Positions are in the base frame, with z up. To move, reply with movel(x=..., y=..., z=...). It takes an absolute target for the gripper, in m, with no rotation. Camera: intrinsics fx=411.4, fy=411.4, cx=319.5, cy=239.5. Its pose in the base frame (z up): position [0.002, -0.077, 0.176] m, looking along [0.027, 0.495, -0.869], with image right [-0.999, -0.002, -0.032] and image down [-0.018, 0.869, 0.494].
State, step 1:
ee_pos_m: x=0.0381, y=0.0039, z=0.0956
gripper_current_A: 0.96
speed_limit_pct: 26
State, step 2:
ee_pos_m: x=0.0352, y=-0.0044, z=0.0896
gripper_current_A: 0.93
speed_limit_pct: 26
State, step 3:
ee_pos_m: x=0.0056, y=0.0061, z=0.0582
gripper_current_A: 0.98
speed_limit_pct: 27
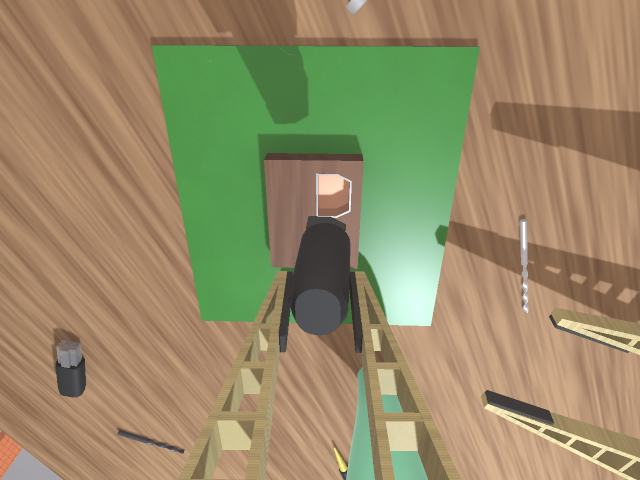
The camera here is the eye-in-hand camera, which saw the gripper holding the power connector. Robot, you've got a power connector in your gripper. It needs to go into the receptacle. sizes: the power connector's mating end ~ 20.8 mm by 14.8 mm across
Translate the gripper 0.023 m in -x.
movel(x=-0.0174, y=0.0061, z=0.0582)

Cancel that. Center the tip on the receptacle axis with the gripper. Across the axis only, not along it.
movel(x=0.0031, y=0.0039, z=0.0582)
